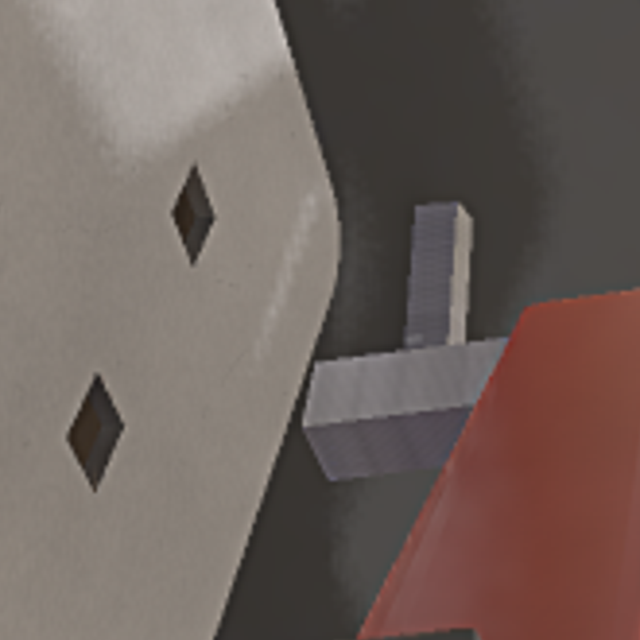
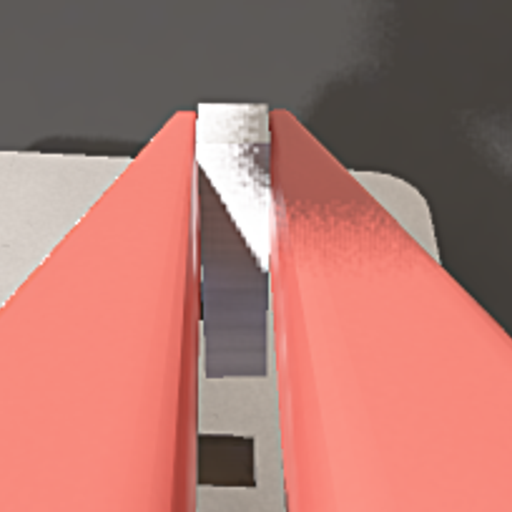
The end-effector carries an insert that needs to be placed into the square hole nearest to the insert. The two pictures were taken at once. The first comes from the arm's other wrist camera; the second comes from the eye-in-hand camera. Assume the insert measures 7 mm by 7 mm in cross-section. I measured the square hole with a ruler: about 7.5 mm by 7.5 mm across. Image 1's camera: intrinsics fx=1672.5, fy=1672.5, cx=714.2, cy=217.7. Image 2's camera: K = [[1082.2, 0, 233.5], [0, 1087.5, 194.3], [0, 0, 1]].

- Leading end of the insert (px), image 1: (322, 421)
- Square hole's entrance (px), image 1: (98, 432)
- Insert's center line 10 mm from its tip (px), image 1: (437, 406)
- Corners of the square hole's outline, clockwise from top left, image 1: (99, 369), (126, 426), (97, 494), (67, 437)
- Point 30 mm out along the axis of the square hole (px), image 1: (443, 436)
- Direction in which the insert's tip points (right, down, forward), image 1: [-0.99, 0.14, 0.10]
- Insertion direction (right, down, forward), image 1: [-0.99, 0.00, 0.11]
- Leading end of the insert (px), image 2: (235, 355)
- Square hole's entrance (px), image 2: (225, 459)
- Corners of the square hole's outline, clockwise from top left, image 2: (197, 434), (254, 436), (255, 486), (196, 484)
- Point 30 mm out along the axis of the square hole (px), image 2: (247, 301)
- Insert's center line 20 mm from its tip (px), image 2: (234, 219)
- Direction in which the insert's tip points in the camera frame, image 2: [0.01, 0.80, 0.59]
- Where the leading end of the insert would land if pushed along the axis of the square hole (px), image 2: (223, 452)
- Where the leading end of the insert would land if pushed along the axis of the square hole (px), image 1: (101, 418)

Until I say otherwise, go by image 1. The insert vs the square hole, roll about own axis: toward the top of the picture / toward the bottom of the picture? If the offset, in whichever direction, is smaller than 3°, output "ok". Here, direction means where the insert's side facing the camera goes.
ok

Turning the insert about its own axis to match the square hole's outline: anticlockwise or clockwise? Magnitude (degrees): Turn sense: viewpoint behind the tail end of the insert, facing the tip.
0.0°

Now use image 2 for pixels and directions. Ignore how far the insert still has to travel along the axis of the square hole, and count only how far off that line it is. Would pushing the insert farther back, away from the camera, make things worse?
Yes

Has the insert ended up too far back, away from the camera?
Yes

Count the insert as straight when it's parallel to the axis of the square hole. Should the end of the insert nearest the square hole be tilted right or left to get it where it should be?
left

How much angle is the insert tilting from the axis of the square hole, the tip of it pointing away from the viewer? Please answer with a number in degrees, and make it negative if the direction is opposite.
-5.2

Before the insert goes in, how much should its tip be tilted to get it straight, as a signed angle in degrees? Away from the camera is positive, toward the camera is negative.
+5.2°
